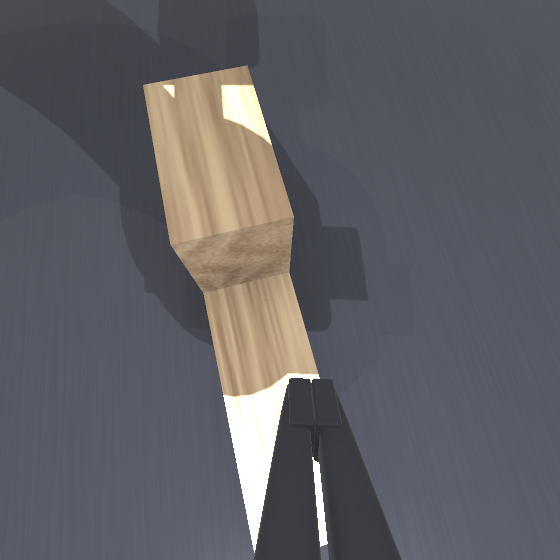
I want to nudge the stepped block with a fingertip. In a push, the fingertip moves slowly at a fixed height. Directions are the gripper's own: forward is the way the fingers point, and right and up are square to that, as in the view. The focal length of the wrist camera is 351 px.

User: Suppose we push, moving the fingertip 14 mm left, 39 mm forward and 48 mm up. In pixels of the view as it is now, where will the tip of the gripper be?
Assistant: [273, 222]

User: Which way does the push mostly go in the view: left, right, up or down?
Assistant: up

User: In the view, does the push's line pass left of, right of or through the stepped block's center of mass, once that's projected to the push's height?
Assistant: Right of it

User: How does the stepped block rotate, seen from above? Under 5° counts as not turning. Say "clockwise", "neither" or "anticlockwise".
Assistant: anticlockwise
